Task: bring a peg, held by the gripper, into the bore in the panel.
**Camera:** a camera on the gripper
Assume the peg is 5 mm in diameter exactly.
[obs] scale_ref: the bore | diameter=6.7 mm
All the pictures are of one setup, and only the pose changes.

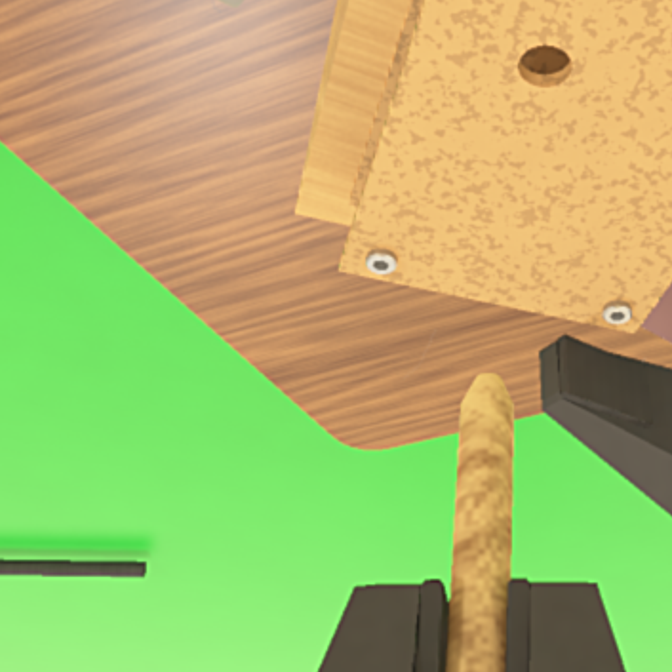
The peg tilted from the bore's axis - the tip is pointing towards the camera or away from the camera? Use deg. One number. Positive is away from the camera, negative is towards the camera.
0
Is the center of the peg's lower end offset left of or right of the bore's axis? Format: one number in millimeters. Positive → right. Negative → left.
-5
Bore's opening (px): (545, 66)
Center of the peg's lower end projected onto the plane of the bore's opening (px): (500, 58)

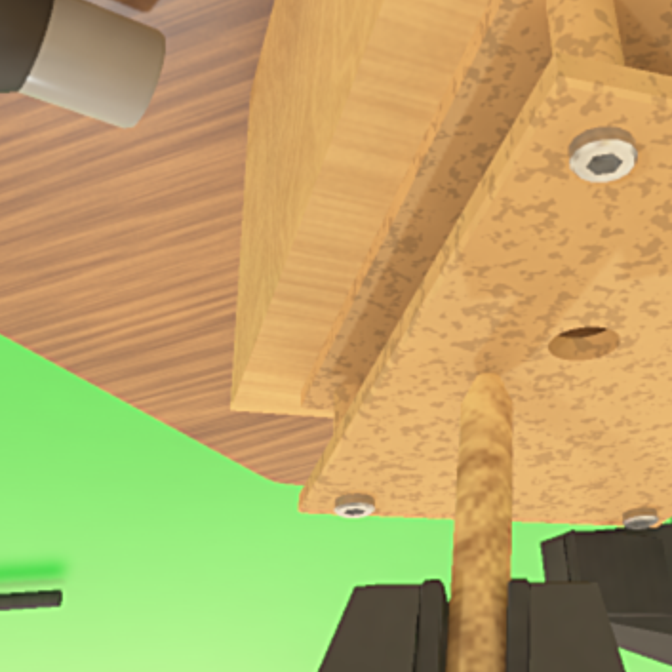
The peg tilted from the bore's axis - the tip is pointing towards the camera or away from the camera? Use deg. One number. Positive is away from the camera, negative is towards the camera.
8
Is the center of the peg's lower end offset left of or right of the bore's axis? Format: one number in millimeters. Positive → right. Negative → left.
-9
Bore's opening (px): (584, 344)
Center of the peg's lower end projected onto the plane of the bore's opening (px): (488, 374)

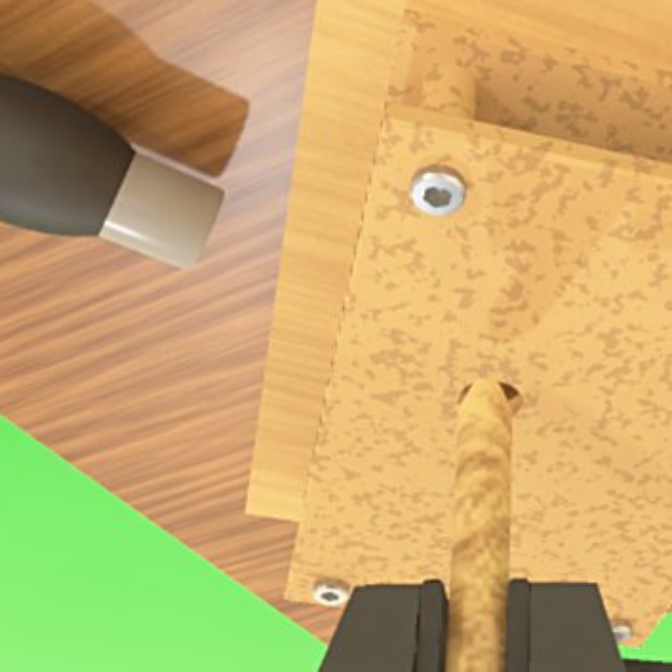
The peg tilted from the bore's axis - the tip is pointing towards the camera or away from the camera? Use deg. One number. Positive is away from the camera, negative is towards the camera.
-3
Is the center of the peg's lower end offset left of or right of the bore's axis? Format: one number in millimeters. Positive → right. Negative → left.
-1
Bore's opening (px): (490, 401)
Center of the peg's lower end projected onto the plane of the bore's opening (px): (487, 356)

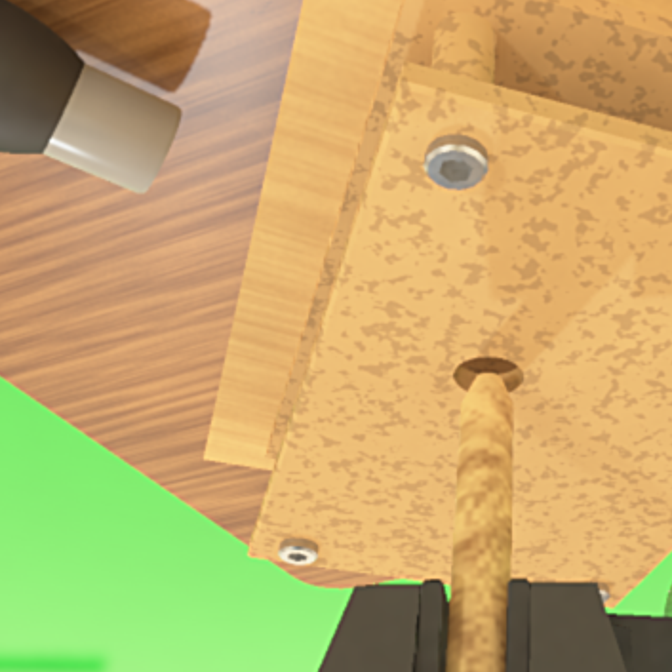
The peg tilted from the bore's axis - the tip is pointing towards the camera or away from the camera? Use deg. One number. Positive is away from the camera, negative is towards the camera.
0
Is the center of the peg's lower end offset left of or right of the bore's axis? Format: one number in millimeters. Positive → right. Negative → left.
0
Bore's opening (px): (488, 376)
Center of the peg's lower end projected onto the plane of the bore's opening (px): (488, 376)

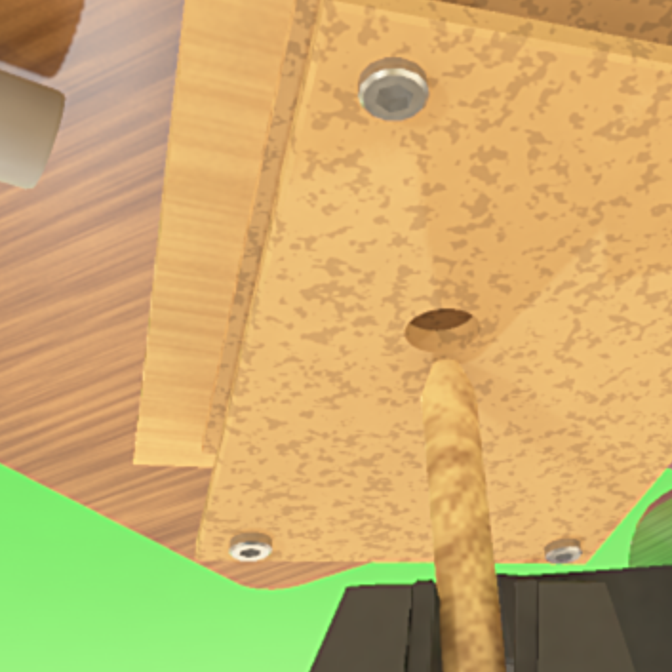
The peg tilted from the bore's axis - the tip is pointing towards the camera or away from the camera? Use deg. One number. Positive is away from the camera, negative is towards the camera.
-8
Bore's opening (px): (442, 331)
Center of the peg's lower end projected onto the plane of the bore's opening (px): (445, 362)

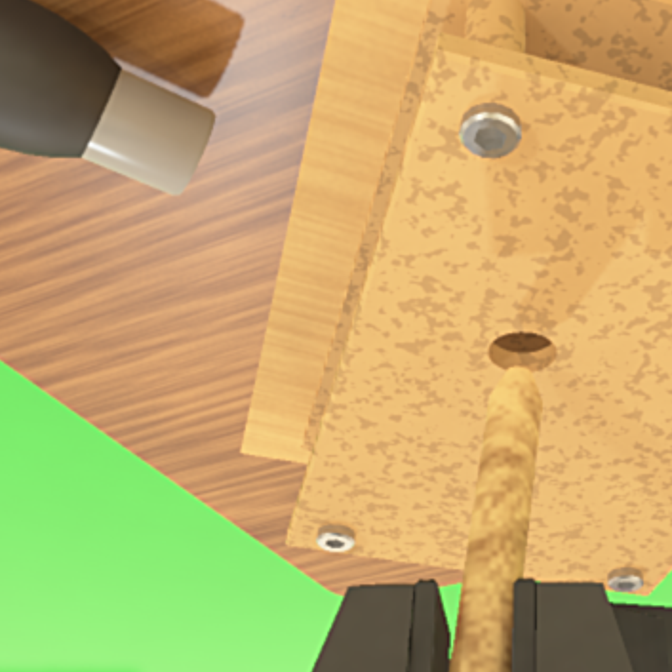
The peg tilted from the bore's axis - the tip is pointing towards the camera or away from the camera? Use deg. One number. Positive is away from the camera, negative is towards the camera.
-5
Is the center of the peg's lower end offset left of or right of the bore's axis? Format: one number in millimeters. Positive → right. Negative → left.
0
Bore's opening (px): (522, 352)
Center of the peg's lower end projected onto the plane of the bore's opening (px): (520, 343)

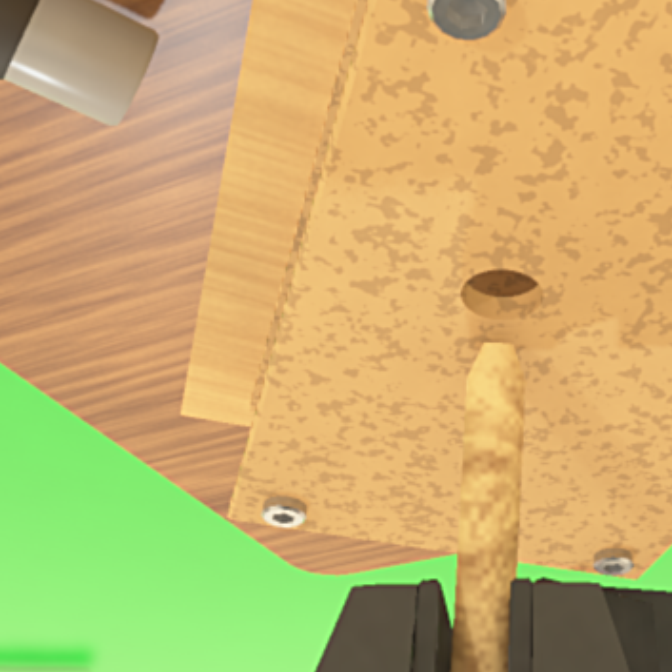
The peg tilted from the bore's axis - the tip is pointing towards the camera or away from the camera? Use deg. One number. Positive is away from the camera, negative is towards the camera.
-31
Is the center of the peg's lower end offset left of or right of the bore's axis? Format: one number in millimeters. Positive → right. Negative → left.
0
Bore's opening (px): (502, 295)
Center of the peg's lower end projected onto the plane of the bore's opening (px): (498, 336)

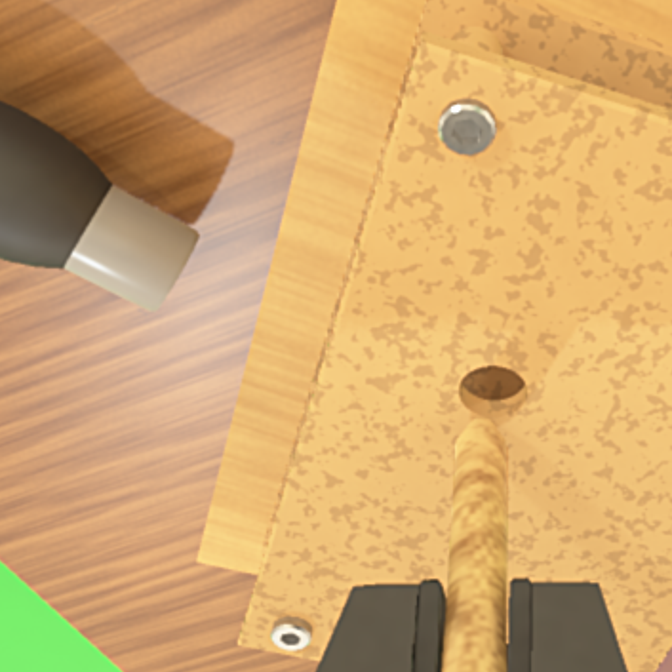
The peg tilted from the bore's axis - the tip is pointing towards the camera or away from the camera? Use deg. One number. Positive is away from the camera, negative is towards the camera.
4
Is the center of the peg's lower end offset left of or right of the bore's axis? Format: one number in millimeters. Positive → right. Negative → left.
-1
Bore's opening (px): (493, 392)
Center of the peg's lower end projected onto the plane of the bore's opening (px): (481, 425)
